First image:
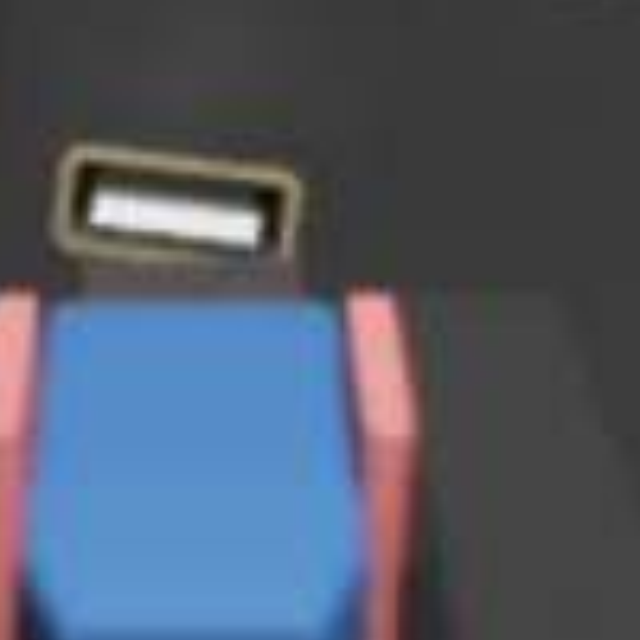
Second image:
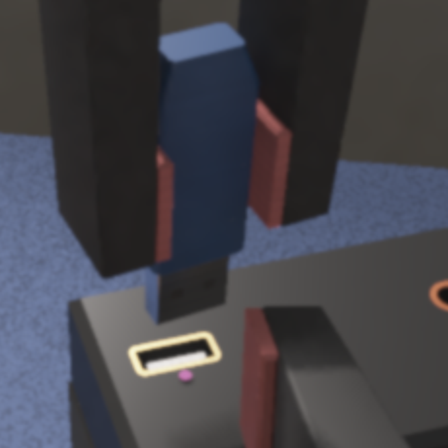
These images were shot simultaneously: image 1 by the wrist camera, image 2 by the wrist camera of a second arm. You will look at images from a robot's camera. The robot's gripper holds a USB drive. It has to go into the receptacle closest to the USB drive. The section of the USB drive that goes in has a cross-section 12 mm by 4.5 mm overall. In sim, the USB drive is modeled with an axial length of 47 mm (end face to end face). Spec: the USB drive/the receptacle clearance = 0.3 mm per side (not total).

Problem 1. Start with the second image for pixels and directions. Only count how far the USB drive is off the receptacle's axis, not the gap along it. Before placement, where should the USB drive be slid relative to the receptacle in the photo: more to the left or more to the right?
It should be slid more to the left.

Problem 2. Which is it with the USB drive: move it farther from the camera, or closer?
Move it farther from the camera, 0.7 mm.

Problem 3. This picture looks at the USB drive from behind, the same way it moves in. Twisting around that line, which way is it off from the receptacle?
Counterclockwise.
